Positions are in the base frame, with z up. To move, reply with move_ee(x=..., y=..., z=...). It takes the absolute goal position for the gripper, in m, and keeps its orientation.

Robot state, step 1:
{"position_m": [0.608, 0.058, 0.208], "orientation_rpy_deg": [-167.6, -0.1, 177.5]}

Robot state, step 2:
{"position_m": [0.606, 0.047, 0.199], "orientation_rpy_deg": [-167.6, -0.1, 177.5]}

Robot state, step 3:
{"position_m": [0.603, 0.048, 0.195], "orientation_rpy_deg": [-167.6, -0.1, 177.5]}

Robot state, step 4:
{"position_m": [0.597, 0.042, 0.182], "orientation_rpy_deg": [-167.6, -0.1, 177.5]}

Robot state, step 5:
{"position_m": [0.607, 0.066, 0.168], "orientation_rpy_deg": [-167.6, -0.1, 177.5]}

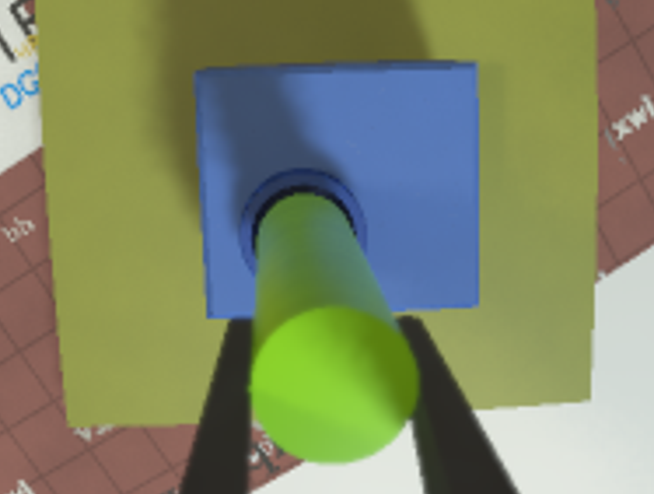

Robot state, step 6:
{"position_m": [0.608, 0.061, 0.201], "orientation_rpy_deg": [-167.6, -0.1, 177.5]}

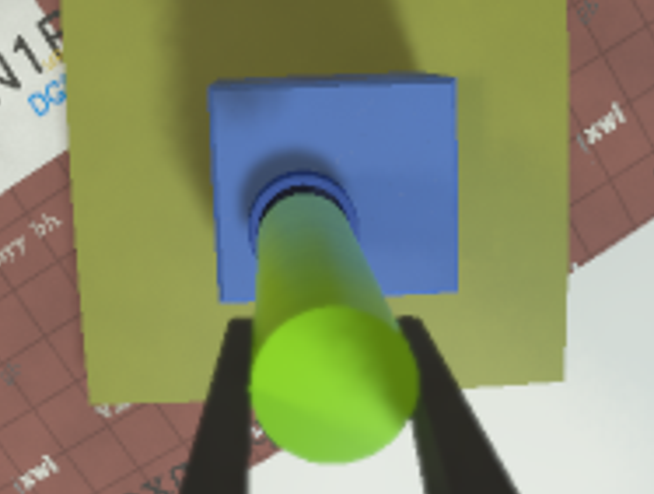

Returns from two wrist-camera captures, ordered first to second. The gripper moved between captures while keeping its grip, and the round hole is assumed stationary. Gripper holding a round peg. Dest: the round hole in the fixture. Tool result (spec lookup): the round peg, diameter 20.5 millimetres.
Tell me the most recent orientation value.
[-167.6, -0.1, 177.5]
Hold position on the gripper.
move_ee(x=0.608, y=0.061, z=0.201)
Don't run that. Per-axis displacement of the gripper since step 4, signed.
[0.011, 0.019, 0.019]
